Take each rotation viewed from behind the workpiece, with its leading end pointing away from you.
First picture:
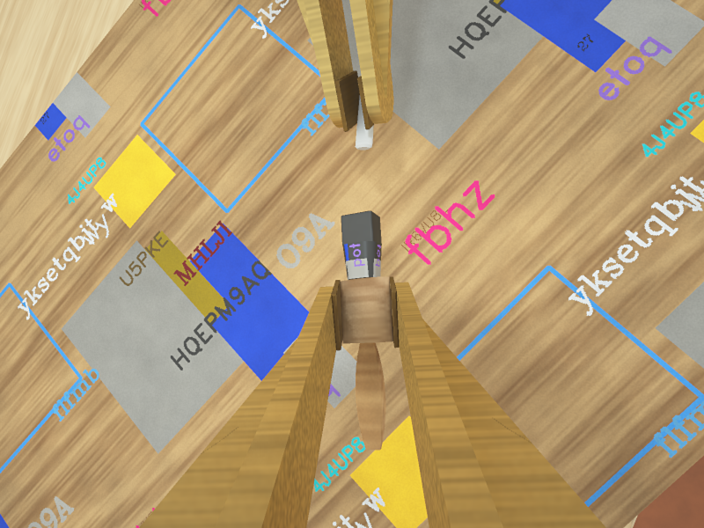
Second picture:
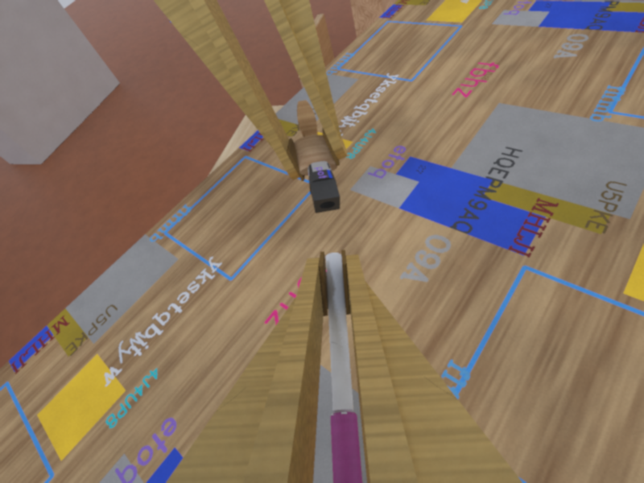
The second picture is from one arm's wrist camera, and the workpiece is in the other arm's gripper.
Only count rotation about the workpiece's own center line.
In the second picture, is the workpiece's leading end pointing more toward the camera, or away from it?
toward
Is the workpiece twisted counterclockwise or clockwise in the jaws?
counterclockwise
